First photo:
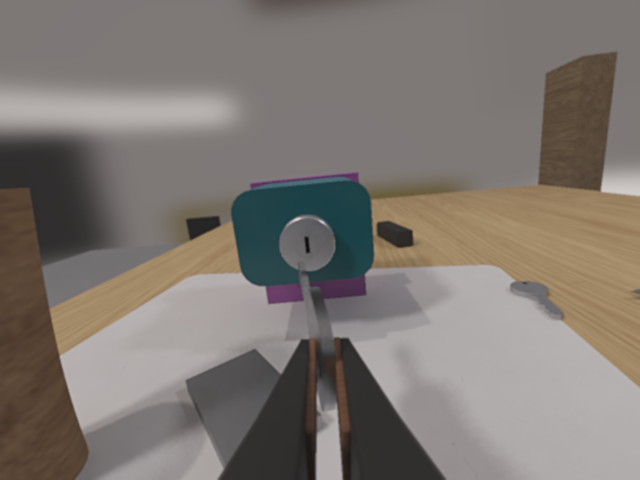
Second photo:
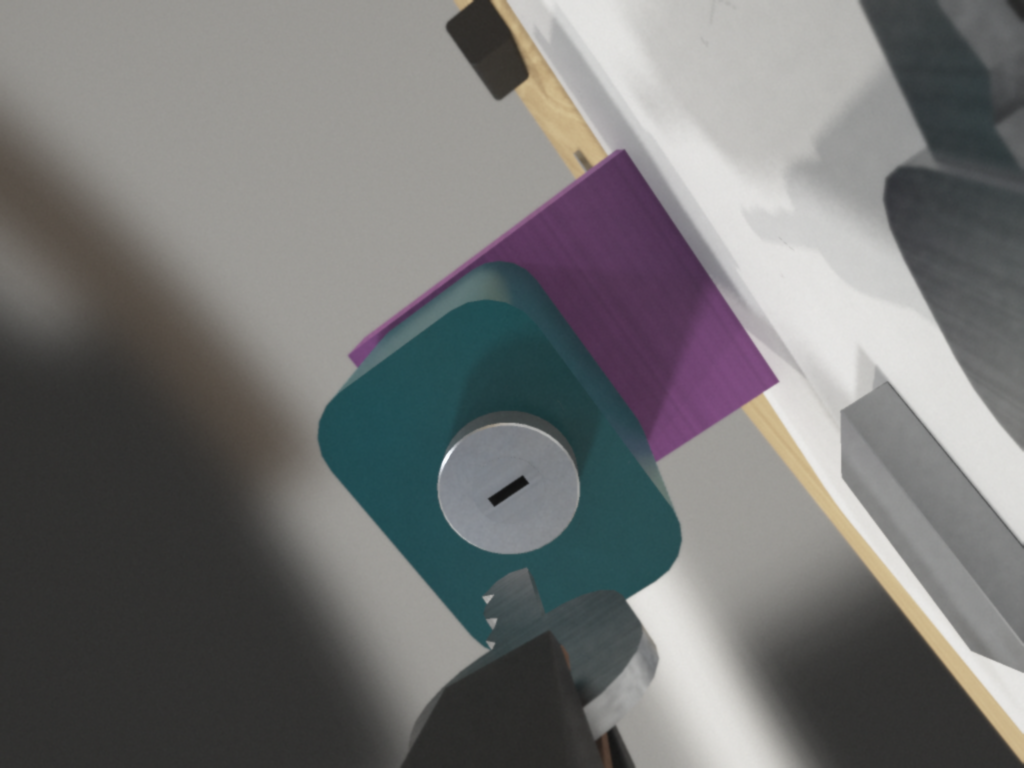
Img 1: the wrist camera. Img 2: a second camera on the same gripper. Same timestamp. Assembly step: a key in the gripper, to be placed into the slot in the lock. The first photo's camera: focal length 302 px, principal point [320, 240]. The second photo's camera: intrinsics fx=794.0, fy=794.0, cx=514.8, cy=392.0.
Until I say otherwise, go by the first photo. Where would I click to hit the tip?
[300, 266]

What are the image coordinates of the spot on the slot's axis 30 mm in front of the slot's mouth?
[304, 263]

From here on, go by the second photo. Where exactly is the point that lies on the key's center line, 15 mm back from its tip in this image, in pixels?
[511, 611]

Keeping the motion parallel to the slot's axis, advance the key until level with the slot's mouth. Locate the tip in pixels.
[512, 495]

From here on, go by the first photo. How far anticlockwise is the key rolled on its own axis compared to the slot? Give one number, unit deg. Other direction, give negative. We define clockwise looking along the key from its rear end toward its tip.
-3.8

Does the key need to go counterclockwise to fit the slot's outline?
Yes

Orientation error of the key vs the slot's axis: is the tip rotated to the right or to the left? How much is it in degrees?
left, 10.2 degrees

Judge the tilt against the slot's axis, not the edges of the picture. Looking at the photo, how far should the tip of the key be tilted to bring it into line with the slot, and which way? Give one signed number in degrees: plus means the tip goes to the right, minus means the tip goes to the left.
10.2°

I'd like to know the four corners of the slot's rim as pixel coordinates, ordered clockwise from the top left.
[304, 236], [308, 236], [310, 253], [305, 253]

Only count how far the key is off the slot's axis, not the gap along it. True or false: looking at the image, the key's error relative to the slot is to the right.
False

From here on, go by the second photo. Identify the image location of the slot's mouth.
[508, 491]

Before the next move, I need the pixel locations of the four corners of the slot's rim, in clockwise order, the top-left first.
[487, 498], [522, 474], [529, 483], [494, 506]

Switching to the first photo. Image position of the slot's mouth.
[307, 244]

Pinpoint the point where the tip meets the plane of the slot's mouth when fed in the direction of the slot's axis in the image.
[304, 245]

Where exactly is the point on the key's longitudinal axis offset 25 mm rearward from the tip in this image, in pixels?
[310, 305]

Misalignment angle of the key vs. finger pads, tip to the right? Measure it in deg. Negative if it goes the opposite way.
-9.7

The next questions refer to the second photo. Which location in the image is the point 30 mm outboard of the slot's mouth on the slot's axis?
[502, 565]

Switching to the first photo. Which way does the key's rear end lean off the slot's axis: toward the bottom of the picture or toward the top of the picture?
down

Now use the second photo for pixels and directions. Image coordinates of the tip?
[506, 582]

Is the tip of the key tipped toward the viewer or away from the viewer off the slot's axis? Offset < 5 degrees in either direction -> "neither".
away

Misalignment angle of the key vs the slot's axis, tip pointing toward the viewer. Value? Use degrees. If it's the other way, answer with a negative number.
-15.2
